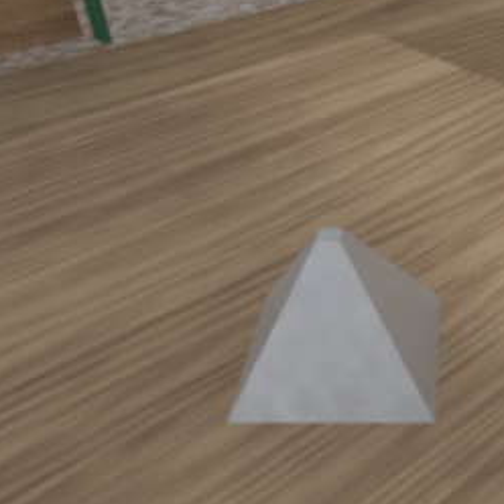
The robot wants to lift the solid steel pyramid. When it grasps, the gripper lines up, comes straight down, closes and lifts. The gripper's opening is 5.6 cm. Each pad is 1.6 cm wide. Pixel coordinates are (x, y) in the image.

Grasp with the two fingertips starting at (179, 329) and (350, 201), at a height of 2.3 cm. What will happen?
It slips out of the fingers as they lift.
